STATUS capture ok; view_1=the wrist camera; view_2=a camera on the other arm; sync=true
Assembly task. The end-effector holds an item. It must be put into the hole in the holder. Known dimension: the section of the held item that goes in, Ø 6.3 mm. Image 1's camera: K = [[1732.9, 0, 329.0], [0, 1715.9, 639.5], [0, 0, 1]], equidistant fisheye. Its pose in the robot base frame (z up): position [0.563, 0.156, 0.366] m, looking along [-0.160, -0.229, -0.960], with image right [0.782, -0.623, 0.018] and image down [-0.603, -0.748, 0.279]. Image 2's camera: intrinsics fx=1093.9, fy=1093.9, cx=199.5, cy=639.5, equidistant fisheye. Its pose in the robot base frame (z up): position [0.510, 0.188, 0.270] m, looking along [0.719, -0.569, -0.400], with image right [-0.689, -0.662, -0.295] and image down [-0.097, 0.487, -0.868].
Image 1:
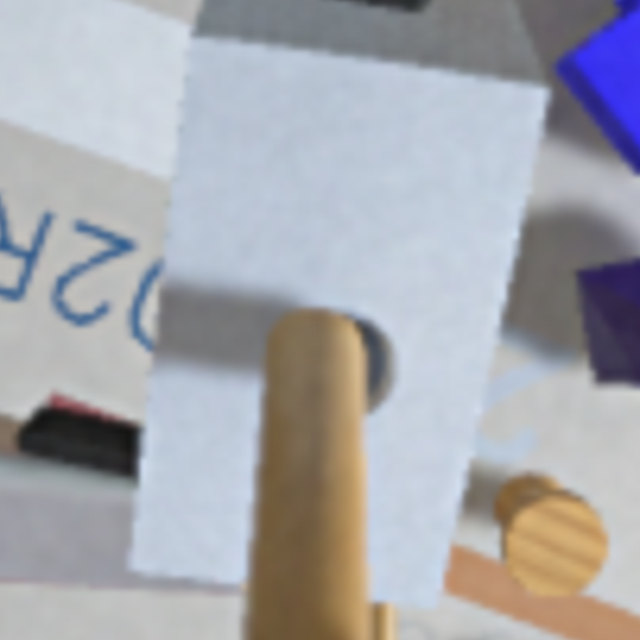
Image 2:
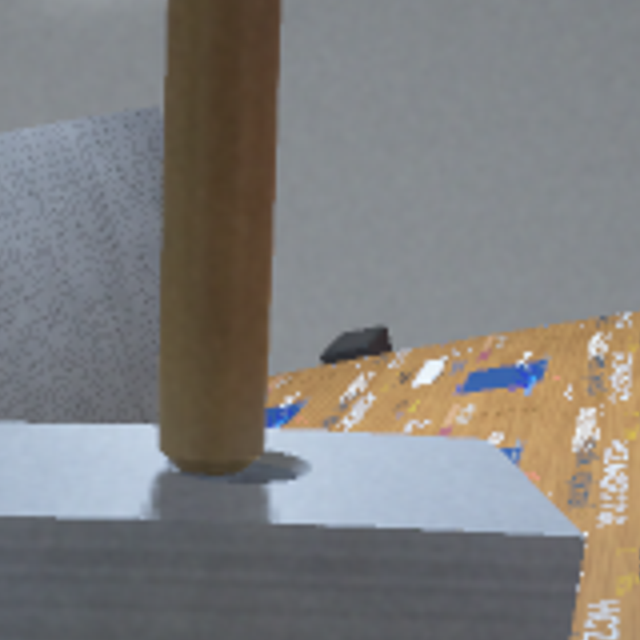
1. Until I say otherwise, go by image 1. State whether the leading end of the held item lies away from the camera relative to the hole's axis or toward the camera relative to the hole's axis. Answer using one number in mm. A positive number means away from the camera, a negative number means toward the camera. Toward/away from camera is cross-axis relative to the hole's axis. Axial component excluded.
-1.9

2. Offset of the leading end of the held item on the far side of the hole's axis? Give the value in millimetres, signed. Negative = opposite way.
-1.9

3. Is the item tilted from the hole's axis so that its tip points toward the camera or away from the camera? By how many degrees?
0 degrees

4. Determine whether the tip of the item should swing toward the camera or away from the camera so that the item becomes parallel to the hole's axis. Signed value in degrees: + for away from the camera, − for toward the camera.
0

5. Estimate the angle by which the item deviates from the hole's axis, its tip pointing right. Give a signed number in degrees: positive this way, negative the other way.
0
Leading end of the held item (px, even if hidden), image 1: (314, 343)
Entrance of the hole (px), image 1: (330, 367)
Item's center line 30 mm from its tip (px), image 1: (307, 593)
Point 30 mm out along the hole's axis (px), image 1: (327, 622)
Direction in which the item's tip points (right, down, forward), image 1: [0.00, -0.57, 0.82]
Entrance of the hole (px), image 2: (238, 464)
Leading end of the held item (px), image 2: (210, 466)
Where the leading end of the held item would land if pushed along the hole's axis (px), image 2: (210, 468)
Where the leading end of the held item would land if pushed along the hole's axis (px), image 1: (314, 342)
